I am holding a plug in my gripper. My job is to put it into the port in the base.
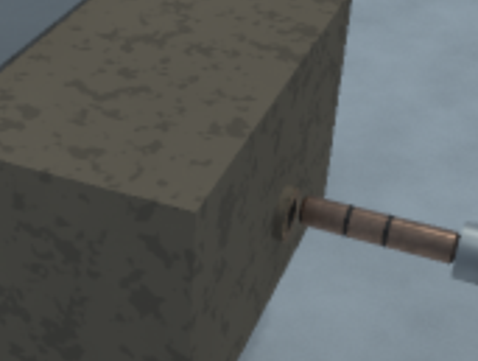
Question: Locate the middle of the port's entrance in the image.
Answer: [291, 215]
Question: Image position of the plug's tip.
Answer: [301, 208]
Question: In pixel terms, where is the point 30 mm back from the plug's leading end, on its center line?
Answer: [458, 249]
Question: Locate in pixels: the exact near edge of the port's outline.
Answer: [288, 214]
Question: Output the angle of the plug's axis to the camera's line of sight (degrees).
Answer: 79°
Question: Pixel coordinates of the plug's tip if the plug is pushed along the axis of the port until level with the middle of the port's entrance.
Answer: [292, 206]
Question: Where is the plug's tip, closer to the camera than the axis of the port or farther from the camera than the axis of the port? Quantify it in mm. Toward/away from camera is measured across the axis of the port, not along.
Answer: Hard to tell from this view: somewhere between 11.0 mm closer and 2.0 mm farther. A closer look or another angle would help.
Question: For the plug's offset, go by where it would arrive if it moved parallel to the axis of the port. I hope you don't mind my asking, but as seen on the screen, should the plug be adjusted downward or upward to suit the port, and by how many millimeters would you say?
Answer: Downward, 1.7 mm
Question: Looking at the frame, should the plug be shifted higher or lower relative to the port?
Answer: Lower
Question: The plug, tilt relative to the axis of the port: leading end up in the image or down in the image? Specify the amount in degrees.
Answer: 0°
